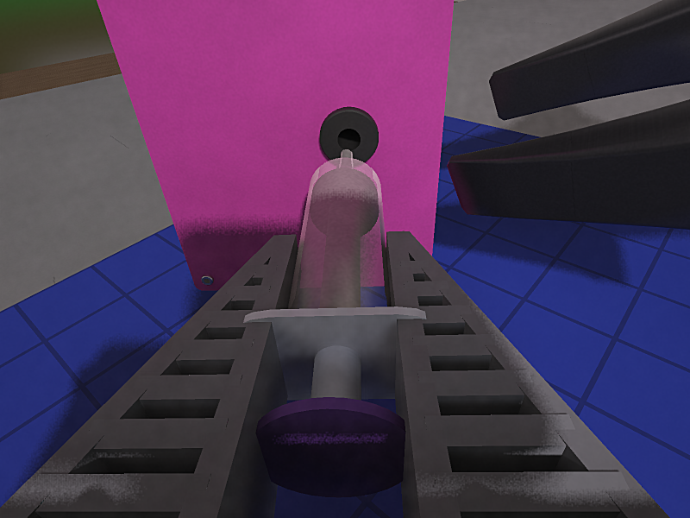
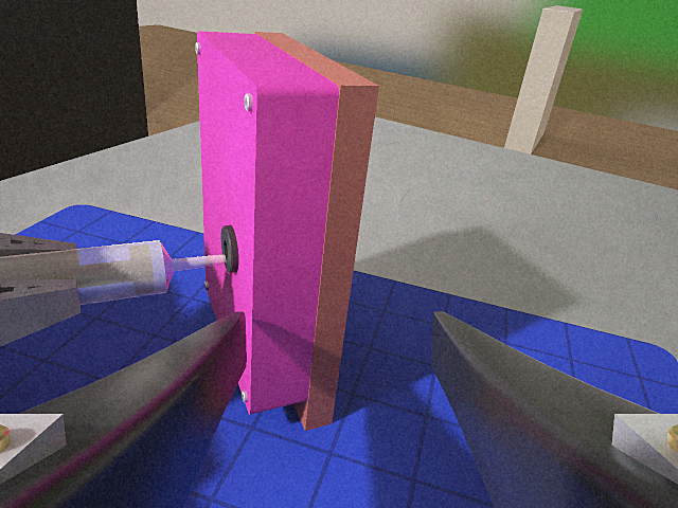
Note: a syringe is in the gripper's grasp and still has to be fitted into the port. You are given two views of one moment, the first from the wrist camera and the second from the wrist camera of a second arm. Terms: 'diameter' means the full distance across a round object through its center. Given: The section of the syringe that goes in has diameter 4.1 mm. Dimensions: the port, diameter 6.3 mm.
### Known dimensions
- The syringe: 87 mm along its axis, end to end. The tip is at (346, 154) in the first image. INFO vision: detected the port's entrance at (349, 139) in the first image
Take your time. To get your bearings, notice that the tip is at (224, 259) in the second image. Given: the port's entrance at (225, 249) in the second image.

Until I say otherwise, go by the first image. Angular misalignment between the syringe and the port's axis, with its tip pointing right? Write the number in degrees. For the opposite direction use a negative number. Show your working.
Tip at (346, 154)
50 mm back along its center line: (341, 268)
If it were straight, that would be at (341, 268)
The difference has a component of 0.0 px left
At about 5.3 px/mm, that's 0.0 / 5.3 = 0.0 mm
Its tail end leans asin(0.0 / 50) = 0° that way
So: 0
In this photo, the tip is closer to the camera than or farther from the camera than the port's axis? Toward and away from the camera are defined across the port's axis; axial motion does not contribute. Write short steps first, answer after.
The first image: tip at (346, 154), port at (349, 139)
The second image: tip at (224, 259), port at (225, 249)
Let g be the gap along the axis, d the offset away from the first image's camera, and s the offset to the right in the first image
s ≈ -0.5 mm
In the first image it looks 4.1 mm out along the axis: 0.39 g + 0.92 d = 4.1
In the second image it looks 0.7 mm out along the axis: 0.98 g + 0.11 d - 0.15 s = 0.7
Solving: g = 0.1 mm, d = 4.4 mm
So: Farther
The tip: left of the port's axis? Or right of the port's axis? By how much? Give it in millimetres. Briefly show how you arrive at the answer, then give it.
Tip at (346, 154), port at (349, 139)
Gap along the axis ≈ 0.1 mm
Pushed straight in, it lands at (346, 154)
Its miss has a component of 1.7 px left
Scale that way ≈ 3.63 px/mm
Offset = 1.7 / 3.63 = 0.5 mm
So: Left, 0.5 mm
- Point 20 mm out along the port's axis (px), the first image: (347, 173)
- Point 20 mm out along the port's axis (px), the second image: (163, 256)
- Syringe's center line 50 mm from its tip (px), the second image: (61, 279)
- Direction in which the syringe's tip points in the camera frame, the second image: [0.91, -0.12, 0.39]
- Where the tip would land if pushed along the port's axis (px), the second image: (225, 259)
